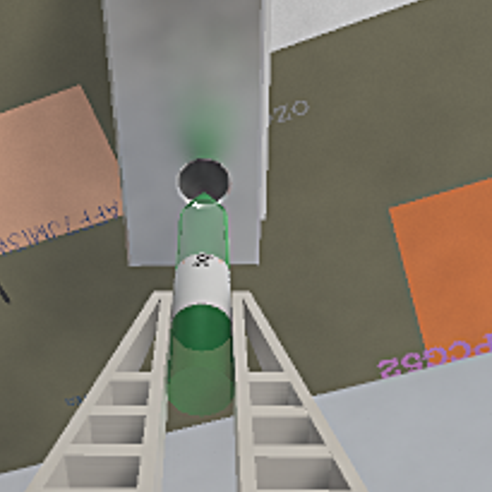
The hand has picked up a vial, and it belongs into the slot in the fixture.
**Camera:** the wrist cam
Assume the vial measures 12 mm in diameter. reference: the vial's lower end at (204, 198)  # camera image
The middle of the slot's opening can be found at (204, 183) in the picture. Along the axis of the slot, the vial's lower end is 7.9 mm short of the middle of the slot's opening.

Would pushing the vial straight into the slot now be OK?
Yes. It's lined up and straight, so guide it straight in.
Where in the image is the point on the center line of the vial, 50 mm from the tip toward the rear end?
(201, 320)
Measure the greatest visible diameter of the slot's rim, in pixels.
51 px
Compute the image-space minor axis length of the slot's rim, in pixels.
45 px
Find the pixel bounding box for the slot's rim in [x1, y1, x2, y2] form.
[178, 160, 229, 205]
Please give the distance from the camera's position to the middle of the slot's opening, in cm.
18.9 cm
